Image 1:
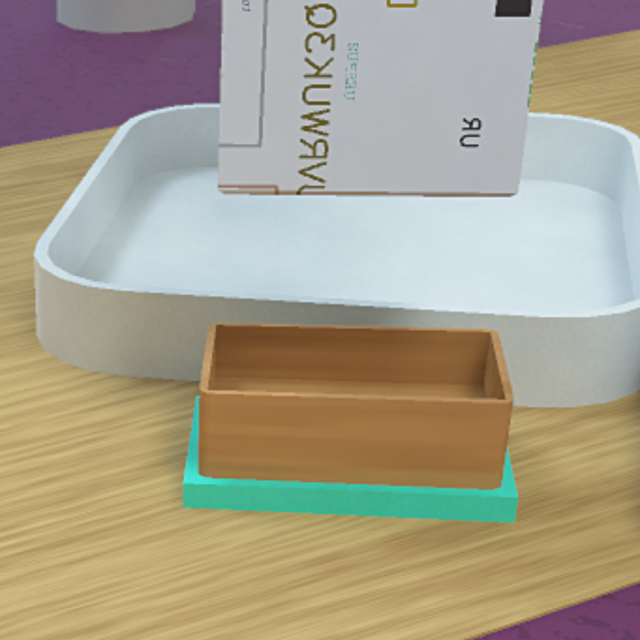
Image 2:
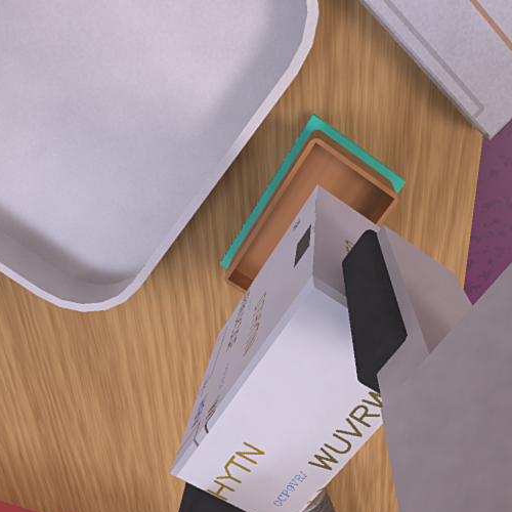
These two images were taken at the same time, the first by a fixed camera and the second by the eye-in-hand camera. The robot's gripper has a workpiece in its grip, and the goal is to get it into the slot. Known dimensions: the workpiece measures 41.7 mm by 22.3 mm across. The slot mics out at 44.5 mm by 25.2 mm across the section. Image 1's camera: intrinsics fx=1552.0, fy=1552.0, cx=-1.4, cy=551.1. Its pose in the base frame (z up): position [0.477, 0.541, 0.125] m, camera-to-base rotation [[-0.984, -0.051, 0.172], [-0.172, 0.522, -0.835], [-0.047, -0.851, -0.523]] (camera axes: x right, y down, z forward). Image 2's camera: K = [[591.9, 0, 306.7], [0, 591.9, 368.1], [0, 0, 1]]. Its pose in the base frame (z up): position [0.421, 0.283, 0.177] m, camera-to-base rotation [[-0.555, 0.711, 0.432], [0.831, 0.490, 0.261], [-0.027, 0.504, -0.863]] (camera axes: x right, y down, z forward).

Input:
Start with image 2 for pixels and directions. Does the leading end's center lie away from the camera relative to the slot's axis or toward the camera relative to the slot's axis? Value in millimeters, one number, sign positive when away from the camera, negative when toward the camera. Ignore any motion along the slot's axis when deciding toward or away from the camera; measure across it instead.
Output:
1.1
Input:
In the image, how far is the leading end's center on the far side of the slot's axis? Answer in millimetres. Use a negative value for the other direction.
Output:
1.1
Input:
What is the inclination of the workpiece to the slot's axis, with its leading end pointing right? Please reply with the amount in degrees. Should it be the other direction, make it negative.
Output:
0
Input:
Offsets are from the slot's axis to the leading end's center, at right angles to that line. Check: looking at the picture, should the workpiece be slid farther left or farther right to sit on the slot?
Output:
Farther left
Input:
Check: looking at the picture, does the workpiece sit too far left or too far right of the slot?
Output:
Too far right
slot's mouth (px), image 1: (352, 360)
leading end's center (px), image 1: (363, 173)
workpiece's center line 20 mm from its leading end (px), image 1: (373, 35)
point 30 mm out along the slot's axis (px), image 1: (367, 176)
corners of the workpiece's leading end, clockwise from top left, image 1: (231, 151), (495, 153), (509, 197), (224, 194)
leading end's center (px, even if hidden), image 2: (306, 288)
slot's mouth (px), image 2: (307, 240)
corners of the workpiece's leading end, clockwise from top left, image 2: (318, 189), (395, 242), (296, 371), (225, 329)
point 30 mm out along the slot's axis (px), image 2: (304, 282)
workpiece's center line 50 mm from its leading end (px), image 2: (297, 410)
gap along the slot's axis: 30.8 mm
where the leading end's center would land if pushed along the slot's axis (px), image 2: (309, 244)
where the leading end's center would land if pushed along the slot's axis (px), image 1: (348, 362)
